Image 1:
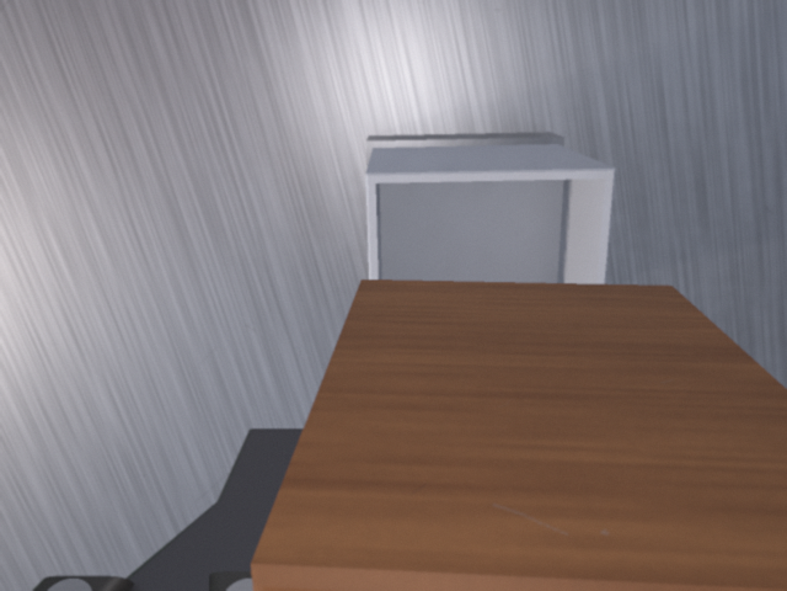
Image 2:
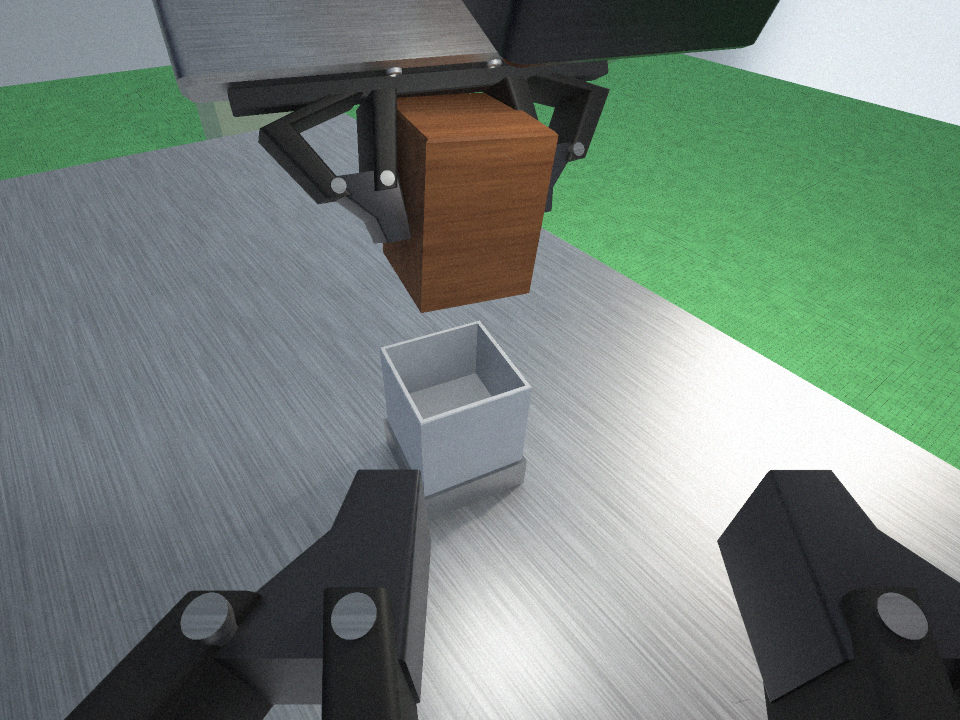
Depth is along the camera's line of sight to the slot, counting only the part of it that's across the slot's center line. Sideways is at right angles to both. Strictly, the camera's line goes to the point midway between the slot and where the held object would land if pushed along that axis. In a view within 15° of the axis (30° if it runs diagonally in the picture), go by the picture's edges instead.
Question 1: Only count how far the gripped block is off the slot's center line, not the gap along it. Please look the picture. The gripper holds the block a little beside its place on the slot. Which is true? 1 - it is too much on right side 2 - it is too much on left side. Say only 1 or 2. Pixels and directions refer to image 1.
2
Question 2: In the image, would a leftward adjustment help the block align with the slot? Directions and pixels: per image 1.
No
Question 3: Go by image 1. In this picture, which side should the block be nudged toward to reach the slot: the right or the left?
It should be nudged toward the right.
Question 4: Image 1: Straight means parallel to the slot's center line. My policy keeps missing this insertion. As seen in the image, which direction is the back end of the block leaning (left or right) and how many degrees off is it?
Left, 4 degrees
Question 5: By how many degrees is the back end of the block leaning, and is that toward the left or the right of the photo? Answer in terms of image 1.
4°, toward the left.
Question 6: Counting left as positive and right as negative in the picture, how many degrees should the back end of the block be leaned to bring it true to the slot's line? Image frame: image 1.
-4°
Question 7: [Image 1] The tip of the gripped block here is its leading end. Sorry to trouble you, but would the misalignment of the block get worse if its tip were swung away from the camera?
Yes
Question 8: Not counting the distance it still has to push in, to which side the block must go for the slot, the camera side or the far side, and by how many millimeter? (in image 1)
To the camera side, 4.6 mm.
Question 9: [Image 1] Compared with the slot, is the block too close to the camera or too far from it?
Too far
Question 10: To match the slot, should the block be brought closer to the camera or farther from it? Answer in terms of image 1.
Closer
